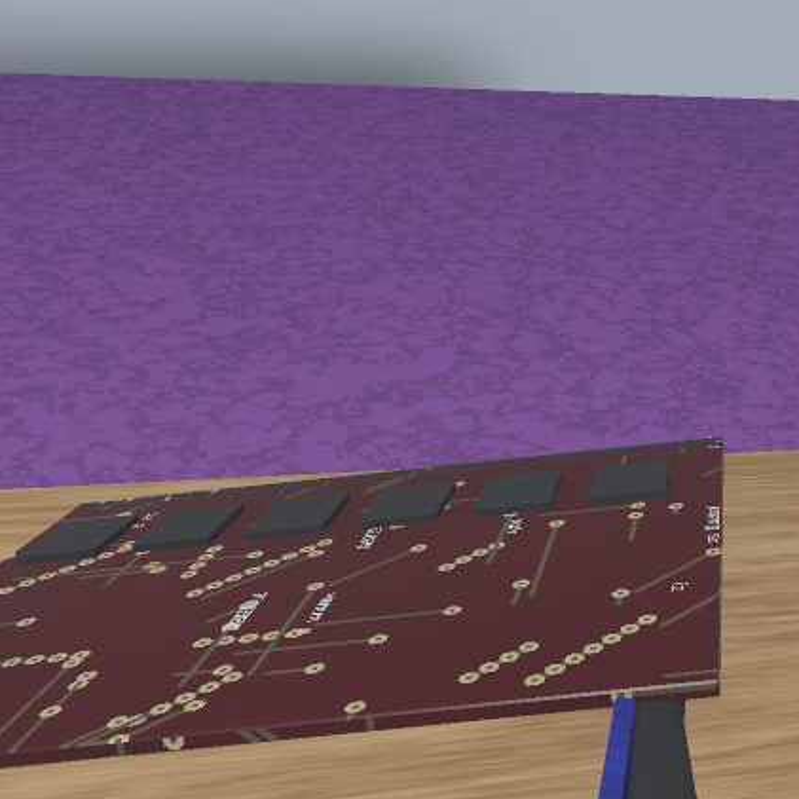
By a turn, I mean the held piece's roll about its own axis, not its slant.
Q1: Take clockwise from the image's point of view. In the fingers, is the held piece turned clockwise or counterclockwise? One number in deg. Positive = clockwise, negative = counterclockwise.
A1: -12
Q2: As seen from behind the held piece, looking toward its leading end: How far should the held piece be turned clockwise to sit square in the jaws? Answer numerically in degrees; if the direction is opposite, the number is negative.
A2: 12
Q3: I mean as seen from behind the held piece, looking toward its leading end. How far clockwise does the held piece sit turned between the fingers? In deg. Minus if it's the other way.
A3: -12
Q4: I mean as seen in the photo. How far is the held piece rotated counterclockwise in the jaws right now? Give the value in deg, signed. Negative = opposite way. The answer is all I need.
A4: 12
